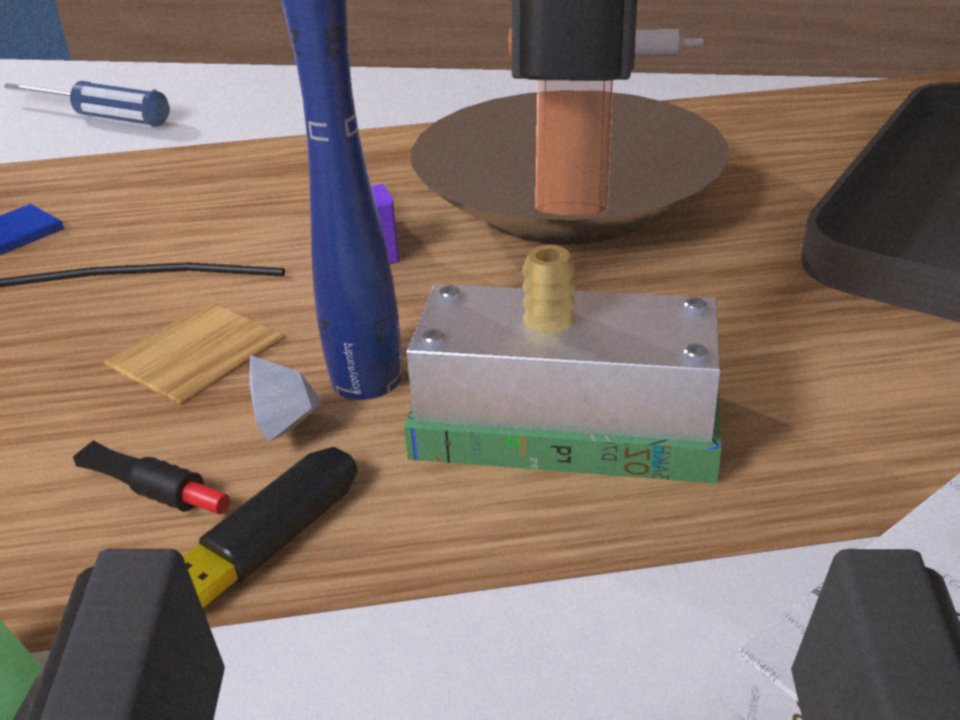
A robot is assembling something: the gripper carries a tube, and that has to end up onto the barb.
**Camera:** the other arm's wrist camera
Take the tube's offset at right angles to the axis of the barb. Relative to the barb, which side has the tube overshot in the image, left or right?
Right
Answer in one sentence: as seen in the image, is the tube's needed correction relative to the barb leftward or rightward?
Its needed correction is leftward.
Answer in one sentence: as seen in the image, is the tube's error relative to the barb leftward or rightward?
Its error is rightward.
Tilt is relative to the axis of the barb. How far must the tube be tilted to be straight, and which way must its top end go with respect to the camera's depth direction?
15 degrees, top end toward the camera
